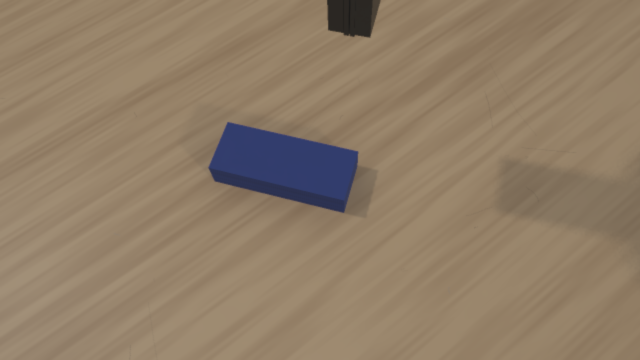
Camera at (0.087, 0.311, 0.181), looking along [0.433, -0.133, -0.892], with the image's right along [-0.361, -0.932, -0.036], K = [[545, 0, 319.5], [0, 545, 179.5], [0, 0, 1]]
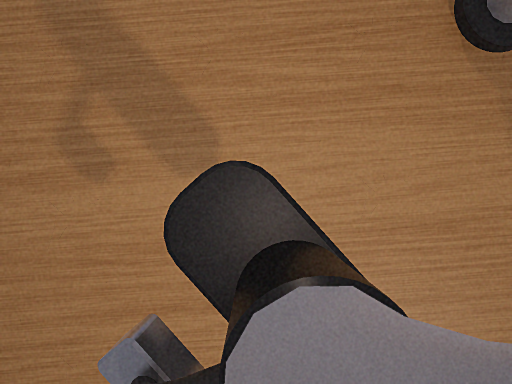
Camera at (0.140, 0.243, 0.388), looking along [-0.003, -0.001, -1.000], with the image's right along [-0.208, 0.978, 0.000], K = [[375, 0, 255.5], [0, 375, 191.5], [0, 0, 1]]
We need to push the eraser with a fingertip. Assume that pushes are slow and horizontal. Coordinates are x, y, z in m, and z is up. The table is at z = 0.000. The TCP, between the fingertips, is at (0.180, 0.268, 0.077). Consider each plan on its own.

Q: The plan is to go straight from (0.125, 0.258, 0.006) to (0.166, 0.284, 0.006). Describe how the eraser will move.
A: It slides along with almost no turn.

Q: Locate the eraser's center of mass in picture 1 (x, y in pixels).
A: (284, 166)

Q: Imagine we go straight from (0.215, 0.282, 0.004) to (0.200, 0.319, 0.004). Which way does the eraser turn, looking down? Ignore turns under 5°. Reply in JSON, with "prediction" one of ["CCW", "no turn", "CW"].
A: {"prediction": "CCW"}

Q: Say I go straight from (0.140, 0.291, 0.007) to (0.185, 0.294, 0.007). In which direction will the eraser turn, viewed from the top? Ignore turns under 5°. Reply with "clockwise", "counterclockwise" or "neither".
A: counterclockwise

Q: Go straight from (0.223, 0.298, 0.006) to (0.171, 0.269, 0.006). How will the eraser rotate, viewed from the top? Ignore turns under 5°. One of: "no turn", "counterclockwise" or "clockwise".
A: clockwise

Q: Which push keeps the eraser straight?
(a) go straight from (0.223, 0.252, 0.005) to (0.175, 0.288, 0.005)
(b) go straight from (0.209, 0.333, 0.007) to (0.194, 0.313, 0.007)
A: (b)

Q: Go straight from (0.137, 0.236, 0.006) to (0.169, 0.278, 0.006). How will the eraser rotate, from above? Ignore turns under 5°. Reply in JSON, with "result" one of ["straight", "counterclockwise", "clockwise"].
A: {"result": "straight"}

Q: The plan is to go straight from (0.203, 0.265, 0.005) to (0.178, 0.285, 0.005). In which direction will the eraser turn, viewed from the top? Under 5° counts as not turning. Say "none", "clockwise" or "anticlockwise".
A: clockwise

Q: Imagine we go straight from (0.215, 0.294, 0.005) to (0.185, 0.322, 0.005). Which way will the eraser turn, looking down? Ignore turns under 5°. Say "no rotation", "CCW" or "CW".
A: CCW

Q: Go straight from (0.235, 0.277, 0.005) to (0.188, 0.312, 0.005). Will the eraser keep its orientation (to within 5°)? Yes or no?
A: No
